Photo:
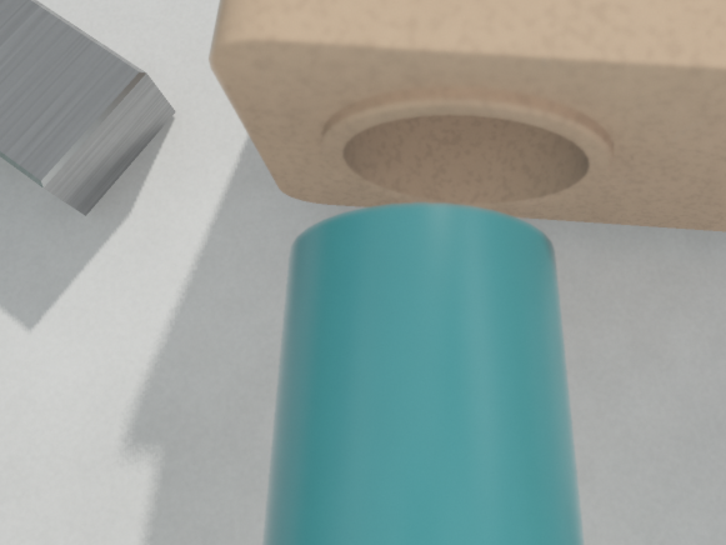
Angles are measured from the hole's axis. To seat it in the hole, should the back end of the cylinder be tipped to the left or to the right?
left
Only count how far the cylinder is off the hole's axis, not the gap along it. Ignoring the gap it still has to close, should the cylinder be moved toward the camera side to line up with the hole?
No
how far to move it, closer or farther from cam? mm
farther, 5.9 mm
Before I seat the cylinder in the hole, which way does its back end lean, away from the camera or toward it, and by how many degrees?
Toward the camera, by 9 degrees.
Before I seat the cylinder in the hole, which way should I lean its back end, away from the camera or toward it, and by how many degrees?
Away from the camera, by 9 degrees.
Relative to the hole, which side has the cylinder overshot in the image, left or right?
Left
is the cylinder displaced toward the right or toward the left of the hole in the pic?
toward the left
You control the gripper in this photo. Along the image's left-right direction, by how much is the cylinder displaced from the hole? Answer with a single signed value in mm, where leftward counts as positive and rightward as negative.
+3.8 mm
